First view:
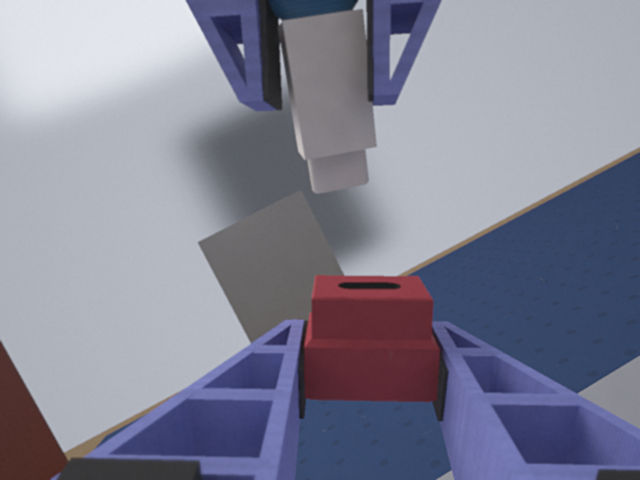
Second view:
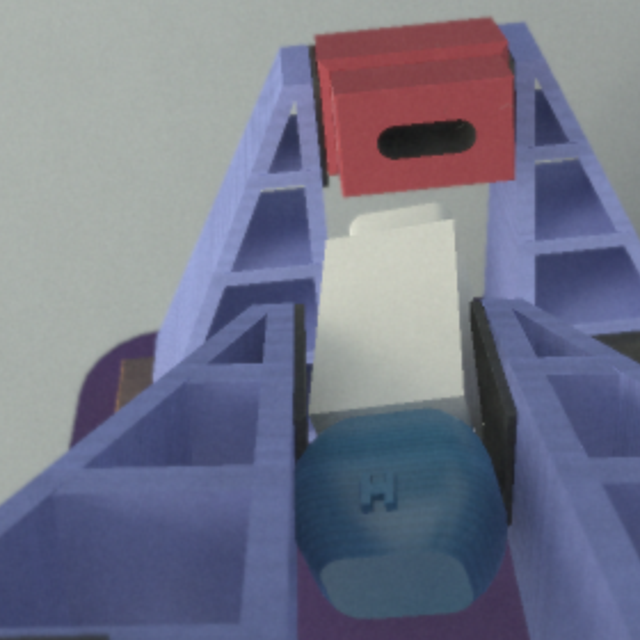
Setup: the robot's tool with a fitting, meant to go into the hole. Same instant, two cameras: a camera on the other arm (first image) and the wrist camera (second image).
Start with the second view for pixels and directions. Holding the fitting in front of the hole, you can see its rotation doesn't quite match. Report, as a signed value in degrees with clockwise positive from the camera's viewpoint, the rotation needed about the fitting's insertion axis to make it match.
+11 degrees
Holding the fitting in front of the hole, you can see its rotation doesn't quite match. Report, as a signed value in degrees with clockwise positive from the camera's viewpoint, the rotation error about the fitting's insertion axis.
-11 degrees
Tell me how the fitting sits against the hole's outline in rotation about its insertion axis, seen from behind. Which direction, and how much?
Counterclockwise, 11 degrees
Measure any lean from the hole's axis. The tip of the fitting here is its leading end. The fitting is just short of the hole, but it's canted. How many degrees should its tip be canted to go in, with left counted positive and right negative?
+10°
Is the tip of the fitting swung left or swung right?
It's swung right.
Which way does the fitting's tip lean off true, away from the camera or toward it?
Toward
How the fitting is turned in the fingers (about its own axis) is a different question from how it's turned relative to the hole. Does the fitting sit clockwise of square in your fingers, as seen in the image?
No
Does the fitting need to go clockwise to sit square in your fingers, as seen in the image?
Yes
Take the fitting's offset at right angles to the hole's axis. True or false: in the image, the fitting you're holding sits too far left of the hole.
True
